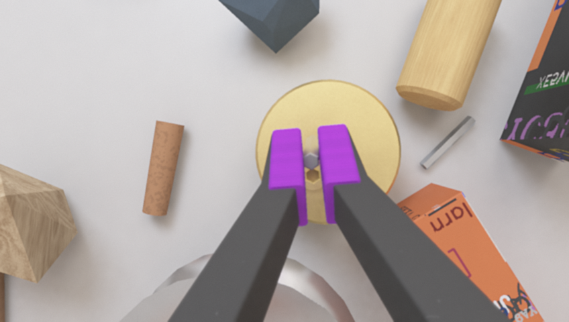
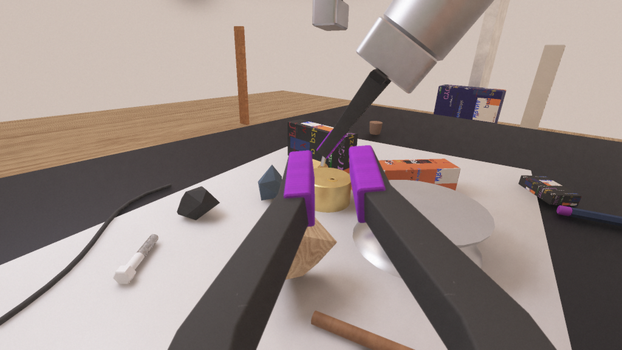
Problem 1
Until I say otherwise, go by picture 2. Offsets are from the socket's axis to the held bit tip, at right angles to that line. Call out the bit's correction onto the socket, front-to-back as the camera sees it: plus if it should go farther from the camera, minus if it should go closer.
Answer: -4.6 mm
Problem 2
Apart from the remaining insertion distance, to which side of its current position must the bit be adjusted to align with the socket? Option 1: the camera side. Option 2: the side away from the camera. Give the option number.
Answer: 1
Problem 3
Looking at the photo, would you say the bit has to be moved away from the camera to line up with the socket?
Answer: No
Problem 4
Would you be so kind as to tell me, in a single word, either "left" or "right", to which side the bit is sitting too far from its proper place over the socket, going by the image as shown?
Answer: left
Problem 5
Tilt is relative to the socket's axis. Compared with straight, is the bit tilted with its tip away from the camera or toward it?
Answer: It's tilted with its tip away from the camera.
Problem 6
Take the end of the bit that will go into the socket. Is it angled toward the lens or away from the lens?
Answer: Away from the lens
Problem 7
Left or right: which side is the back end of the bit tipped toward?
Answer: Right
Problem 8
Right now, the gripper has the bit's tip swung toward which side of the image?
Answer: Left
